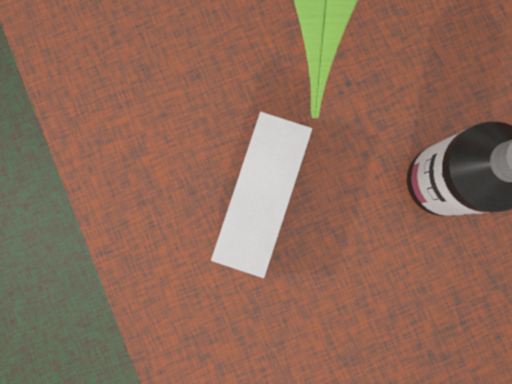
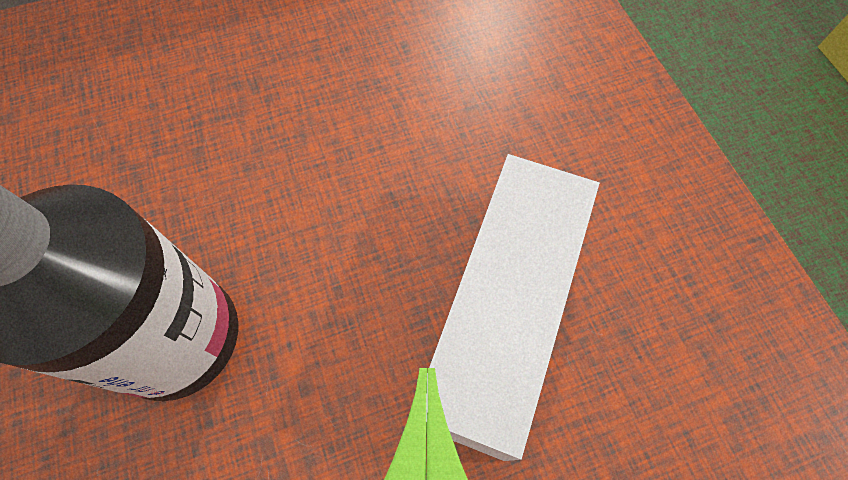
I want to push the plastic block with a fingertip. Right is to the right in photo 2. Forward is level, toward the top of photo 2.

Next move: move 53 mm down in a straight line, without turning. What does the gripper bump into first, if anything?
Nothing
